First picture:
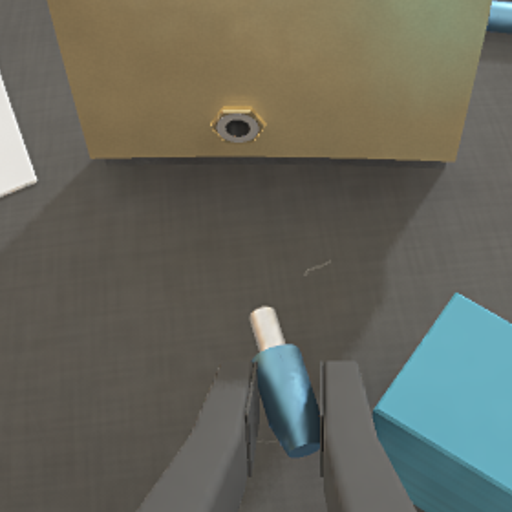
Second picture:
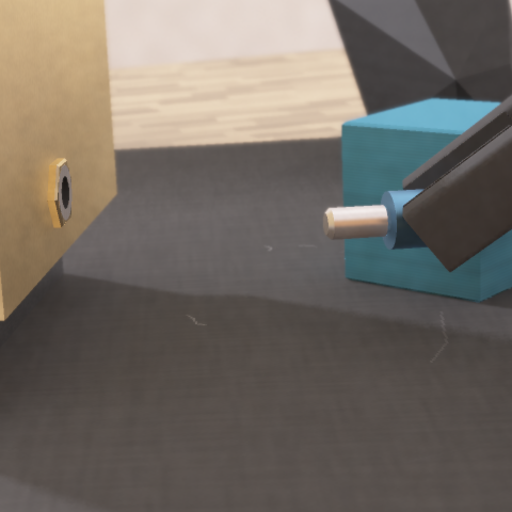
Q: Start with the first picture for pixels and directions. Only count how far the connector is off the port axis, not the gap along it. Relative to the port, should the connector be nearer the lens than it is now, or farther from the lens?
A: Nearer

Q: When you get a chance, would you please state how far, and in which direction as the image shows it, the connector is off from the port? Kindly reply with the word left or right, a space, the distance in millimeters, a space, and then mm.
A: right 7.6 mm

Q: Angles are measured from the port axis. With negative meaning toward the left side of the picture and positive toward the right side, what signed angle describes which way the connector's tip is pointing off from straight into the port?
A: -17°
